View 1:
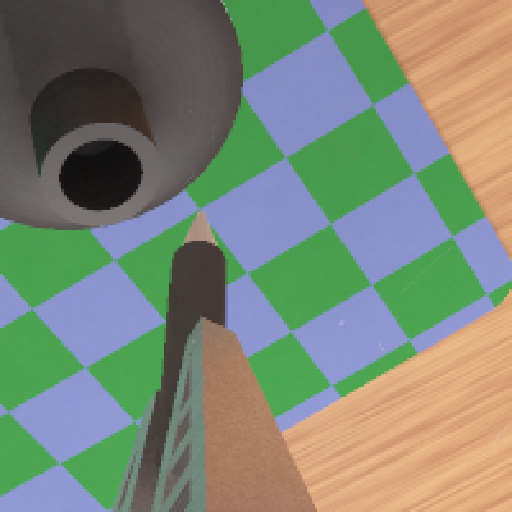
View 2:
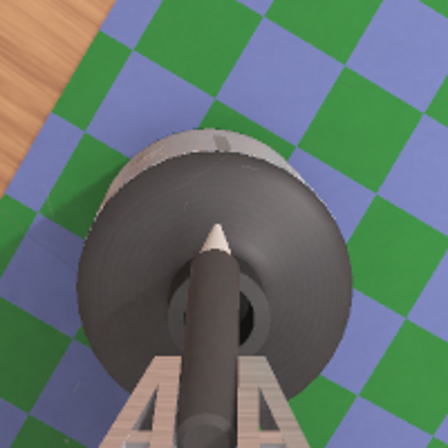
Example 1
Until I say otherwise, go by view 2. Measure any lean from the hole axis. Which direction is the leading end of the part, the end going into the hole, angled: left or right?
right

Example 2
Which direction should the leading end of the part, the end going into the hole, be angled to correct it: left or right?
left

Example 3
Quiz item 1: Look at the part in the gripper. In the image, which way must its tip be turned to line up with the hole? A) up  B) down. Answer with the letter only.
B

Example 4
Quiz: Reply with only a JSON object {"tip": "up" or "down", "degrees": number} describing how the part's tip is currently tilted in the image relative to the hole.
{"tip": "up", "degrees": 16}

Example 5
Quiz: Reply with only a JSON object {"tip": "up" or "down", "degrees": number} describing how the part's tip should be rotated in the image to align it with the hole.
{"tip": "down", "degrees": 16}

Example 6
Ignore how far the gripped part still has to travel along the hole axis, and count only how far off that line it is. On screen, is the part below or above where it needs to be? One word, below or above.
above

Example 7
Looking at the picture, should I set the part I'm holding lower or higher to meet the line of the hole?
lower

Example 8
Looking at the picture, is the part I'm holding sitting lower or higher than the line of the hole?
higher
